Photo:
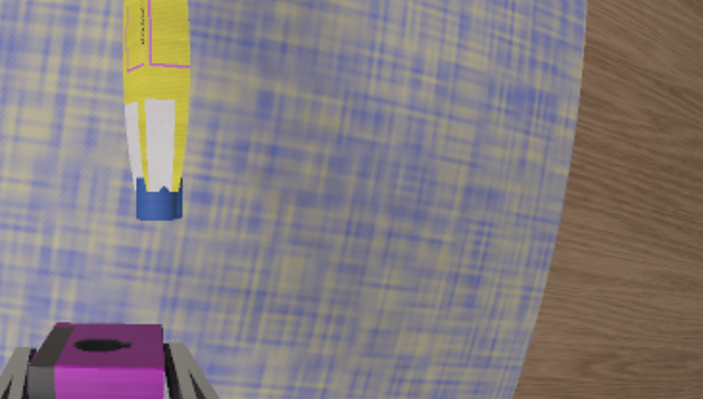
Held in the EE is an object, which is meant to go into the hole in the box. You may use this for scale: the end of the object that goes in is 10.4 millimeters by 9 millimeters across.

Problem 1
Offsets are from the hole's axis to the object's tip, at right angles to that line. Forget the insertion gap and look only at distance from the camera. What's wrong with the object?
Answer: Too far from the camera.
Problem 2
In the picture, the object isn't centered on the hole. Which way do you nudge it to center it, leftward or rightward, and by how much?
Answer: Leftward, 12 mm
